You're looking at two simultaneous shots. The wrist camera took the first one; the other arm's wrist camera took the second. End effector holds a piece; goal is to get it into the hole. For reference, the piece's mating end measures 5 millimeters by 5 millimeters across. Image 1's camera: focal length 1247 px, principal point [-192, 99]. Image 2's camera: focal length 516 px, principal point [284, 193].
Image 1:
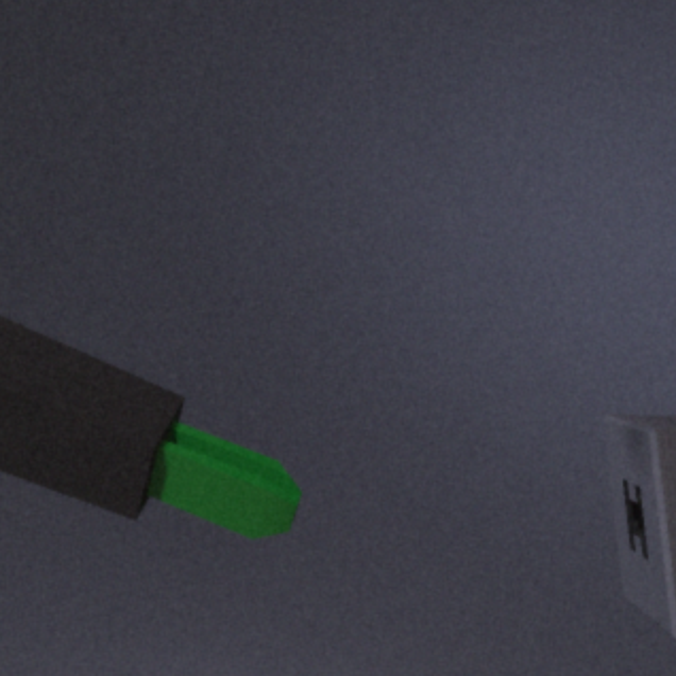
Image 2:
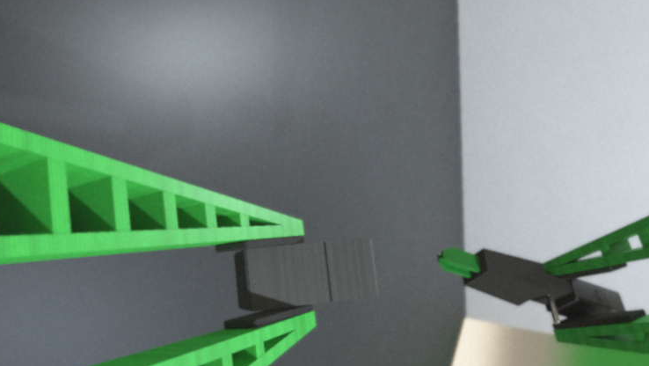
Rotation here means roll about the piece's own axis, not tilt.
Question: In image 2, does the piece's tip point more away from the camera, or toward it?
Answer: toward
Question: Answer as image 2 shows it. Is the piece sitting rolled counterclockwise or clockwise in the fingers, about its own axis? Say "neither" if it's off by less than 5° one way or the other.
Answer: counterclockwise
